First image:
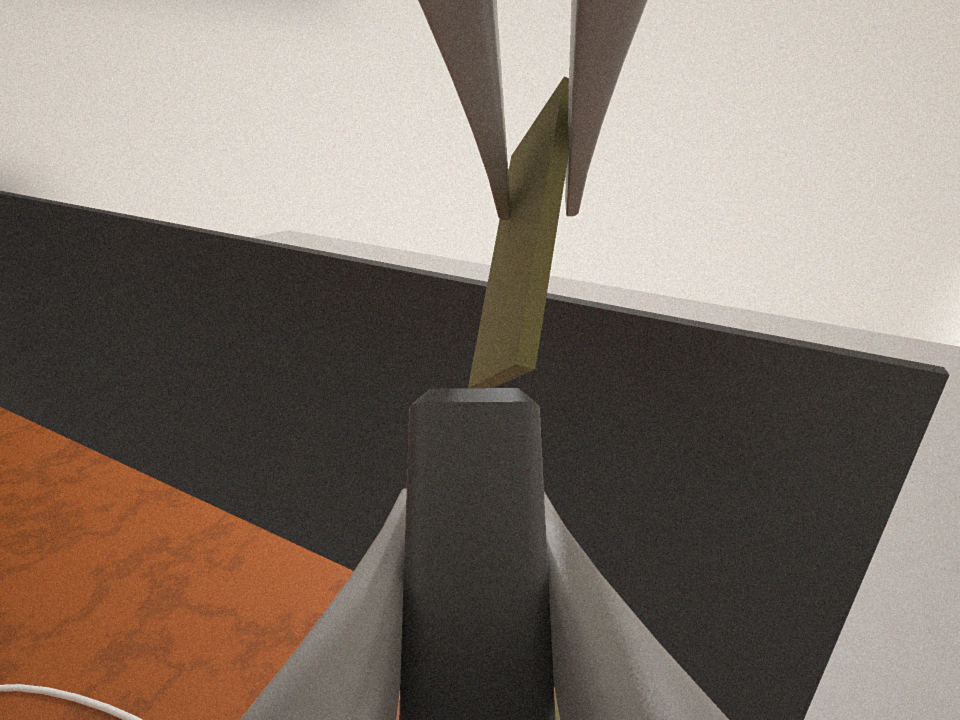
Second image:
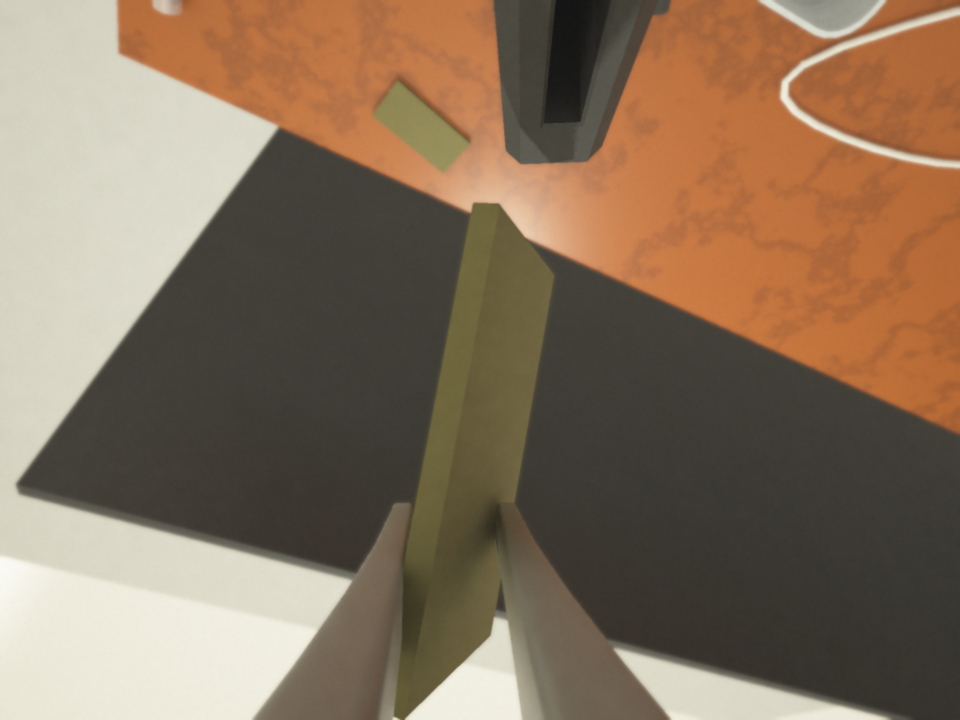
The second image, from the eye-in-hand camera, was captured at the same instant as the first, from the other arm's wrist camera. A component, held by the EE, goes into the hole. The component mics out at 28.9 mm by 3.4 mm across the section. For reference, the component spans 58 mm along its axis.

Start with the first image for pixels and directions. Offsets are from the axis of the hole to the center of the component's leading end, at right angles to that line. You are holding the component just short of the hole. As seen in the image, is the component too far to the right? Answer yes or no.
Yes
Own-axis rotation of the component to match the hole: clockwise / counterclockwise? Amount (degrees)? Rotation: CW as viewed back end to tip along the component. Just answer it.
16° clockwise
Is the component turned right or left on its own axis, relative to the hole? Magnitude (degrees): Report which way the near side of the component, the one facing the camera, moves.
16° right
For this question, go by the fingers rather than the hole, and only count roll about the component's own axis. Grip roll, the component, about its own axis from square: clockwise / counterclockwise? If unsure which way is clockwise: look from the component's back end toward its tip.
counterclockwise
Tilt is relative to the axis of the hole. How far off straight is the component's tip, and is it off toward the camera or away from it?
6°, away from the camera
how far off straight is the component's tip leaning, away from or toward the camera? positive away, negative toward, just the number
+6°
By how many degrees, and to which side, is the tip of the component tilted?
11° to the left
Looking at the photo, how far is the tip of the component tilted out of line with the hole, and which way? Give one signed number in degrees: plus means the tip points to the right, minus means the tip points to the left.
-11°
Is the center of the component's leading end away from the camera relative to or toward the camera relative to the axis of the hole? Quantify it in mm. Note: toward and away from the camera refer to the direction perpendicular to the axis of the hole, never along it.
21 mm away
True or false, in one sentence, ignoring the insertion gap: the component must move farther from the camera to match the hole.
False, it must not move farther from the camera.
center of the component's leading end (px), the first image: [497, 380]
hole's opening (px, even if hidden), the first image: [469, 428]
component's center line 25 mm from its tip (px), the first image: [517, 261]
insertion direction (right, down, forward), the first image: [0.01, 0.94, -0.35]
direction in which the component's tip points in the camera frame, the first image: [-0.18, 0.95, -0.24]
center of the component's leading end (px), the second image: [520, 243]
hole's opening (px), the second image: [572, 67]
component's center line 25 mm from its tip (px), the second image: [488, 420]
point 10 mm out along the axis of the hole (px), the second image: [573, 164]
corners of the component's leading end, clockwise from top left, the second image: [472, 201], [500, 202], [554, 273], [534, 272]
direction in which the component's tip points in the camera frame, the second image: [0.18, -0.98, 0.08]
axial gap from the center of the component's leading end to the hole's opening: 14 mm
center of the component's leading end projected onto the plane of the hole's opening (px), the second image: [519, 143]
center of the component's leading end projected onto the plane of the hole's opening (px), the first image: [499, 454]
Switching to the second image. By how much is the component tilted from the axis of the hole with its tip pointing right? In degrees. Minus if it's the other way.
+10
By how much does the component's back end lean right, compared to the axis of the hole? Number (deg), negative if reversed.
-10
